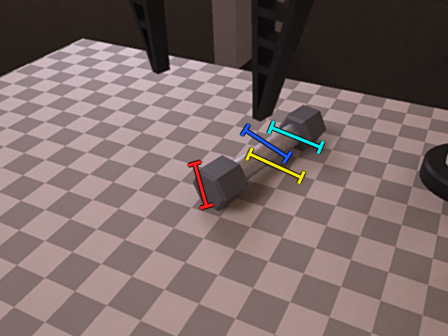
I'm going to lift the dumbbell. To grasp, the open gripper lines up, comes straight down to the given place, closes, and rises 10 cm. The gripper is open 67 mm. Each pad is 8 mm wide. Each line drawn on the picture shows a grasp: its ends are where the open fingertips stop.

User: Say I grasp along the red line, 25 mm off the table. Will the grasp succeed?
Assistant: No.
